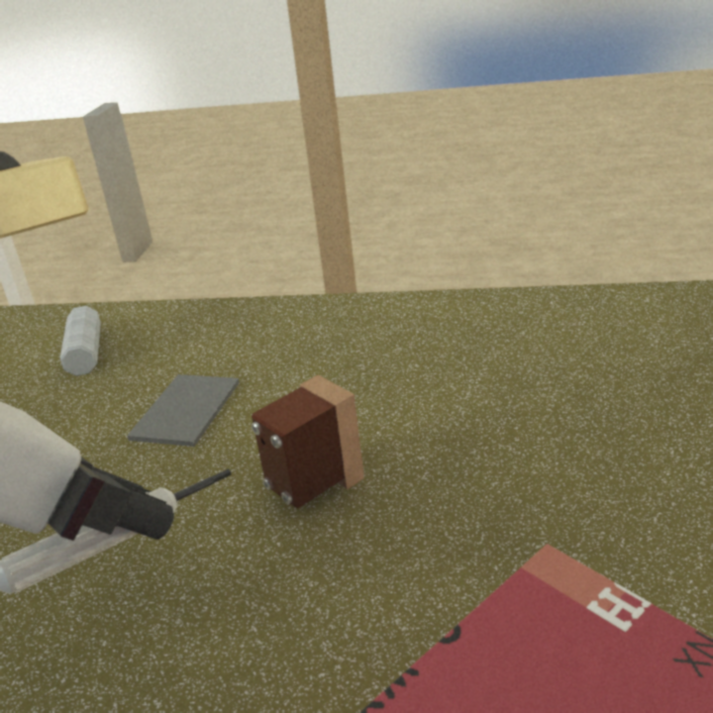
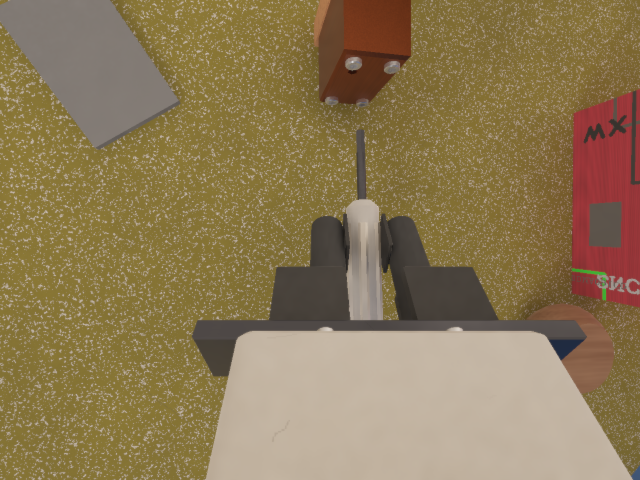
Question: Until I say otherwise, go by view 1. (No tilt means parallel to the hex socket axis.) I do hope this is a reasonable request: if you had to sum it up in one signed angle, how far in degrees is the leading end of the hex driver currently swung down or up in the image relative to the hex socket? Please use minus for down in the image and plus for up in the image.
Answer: -5°

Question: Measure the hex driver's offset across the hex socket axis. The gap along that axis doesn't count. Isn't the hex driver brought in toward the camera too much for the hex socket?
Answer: Yes

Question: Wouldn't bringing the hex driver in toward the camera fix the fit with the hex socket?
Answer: No

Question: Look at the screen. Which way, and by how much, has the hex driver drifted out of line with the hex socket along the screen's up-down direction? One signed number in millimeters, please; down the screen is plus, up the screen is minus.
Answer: +4.7 mm

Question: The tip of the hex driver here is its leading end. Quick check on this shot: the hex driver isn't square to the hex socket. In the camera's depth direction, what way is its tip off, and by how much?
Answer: Away from the camera, 3°
